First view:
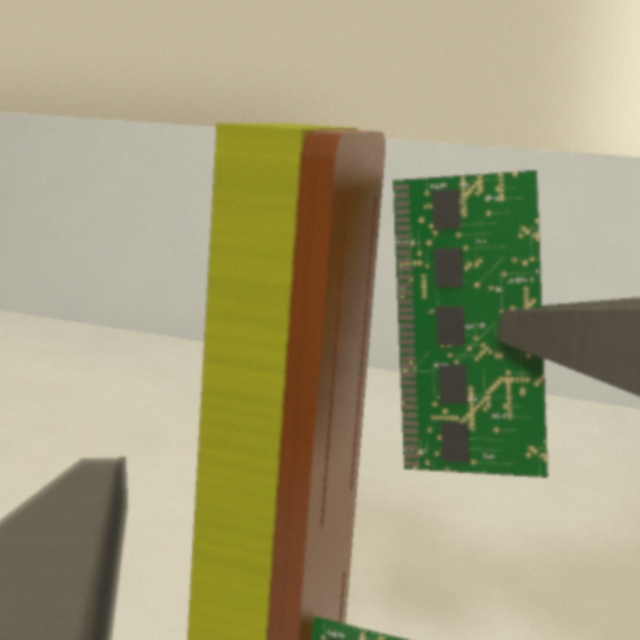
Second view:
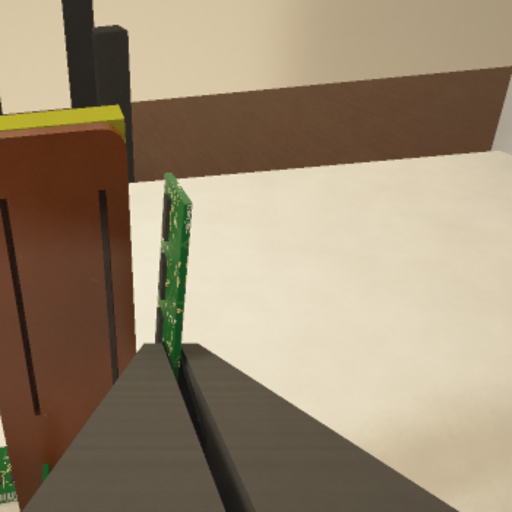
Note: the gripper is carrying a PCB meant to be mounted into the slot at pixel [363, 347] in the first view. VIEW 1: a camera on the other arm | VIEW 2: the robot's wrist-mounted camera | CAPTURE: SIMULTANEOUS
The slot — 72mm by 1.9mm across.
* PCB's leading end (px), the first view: [398, 324]
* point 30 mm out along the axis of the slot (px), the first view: [491, 366]
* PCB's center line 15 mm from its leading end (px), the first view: [459, 324]
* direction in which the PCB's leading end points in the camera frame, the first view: [-0.90, 0.03, 0.44]
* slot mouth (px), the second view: [110, 311]
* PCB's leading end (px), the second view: [159, 307]
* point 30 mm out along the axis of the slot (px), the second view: [119, 385]
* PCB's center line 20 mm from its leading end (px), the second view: [167, 343]
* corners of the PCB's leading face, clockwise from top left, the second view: [164, 178], [171, 178], [155, 418], [150, 417]
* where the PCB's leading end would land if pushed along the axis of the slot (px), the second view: [156, 296]
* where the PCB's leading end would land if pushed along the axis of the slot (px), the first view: [377, 321]
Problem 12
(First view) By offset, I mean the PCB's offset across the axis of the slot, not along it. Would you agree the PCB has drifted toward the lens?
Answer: No
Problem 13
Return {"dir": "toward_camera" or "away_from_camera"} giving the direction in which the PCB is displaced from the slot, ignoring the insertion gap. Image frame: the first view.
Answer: {"dir": "away_from_camera"}
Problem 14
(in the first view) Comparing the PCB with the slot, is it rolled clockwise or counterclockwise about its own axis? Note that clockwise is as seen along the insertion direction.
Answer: clockwise
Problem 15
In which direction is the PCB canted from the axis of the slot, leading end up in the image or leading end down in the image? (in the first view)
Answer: down
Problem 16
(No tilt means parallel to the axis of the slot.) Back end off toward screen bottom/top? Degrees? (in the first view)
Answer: Toward screen top, 8°
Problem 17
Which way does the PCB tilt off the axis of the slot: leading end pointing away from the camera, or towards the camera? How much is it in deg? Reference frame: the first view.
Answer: 5° away
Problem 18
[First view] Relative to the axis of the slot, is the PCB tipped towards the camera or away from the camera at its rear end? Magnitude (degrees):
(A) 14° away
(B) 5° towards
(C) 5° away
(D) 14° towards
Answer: B
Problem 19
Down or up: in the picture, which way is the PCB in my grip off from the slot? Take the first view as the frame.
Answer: up
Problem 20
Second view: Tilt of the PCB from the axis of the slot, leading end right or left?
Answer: right
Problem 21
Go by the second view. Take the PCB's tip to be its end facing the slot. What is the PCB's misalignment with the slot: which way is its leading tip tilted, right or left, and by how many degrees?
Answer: Right, 2 degrees
